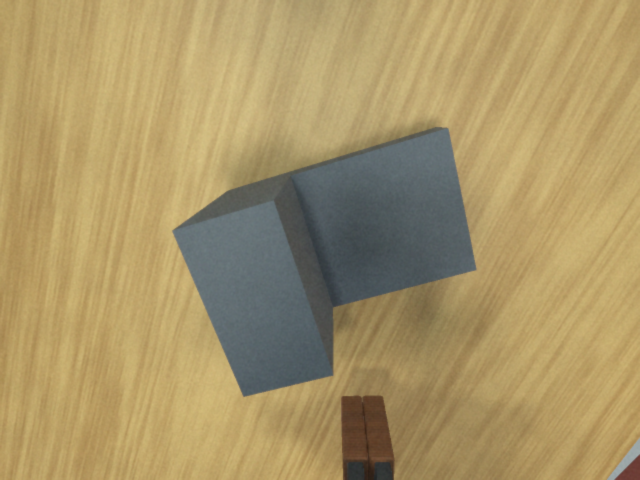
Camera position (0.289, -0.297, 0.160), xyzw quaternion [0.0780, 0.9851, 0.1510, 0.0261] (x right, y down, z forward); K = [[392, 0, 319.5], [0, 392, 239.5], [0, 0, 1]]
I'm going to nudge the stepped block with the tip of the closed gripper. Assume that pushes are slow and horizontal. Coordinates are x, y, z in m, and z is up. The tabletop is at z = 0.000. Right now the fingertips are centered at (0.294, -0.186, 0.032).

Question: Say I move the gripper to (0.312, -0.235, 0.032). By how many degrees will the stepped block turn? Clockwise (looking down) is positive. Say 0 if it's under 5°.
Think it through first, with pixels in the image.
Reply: The push goes from (361, 408) to (295, 302).
In the image, it goes mostly up.
The center of mass is at (313, 250). Projected to the push's height, it's at (312, 258).
The push's line passes left of the center of mass.
Pushing up, left of the center of mass, turns it clockwise.
Answer: 17
